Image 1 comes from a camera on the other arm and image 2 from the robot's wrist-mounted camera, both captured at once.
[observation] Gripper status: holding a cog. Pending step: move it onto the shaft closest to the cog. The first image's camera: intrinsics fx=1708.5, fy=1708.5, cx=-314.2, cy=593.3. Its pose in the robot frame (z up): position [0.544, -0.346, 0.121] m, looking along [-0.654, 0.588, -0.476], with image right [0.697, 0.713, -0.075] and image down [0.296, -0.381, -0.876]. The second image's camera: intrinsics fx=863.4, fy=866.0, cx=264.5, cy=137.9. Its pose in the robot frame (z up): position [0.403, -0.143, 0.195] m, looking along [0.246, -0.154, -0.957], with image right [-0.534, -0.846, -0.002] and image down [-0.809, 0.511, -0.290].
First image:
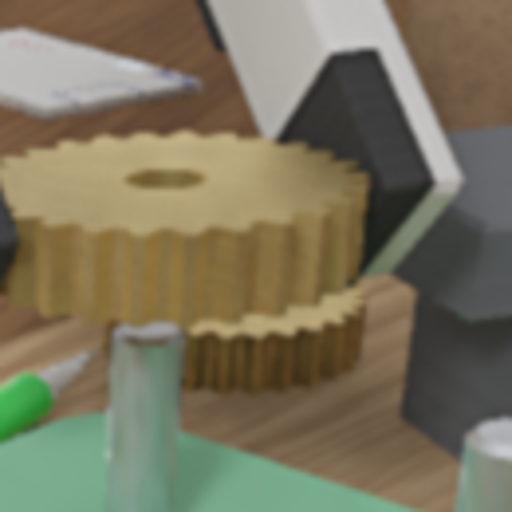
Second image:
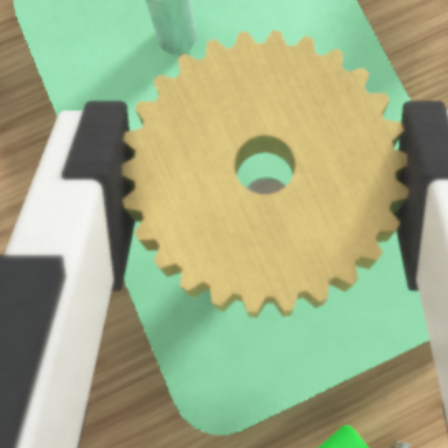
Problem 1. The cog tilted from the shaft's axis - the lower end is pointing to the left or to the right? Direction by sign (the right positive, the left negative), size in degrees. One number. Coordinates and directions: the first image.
0
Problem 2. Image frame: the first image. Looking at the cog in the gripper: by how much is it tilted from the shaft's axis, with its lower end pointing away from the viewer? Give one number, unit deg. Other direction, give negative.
-1
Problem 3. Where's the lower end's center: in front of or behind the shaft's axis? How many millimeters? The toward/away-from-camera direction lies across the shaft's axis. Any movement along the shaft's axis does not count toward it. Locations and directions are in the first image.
In front, 1.1 mm
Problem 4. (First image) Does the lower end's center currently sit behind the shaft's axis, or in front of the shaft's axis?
In front
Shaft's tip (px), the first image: (149, 327)
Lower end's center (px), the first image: (160, 265)
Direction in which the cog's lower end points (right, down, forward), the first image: [0.08, 0.88, 0.47]
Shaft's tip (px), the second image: (266, 199)
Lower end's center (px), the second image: (264, 180)
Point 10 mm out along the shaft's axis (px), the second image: (266, 186)
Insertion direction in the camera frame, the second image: [0.00, 0.29, 0.96]
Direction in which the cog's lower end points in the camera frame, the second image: [0.00, 0.28, 0.96]
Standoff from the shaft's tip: 8.6 mm
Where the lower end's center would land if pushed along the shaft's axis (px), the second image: (264, 192)
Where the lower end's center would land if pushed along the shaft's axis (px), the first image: (156, 330)
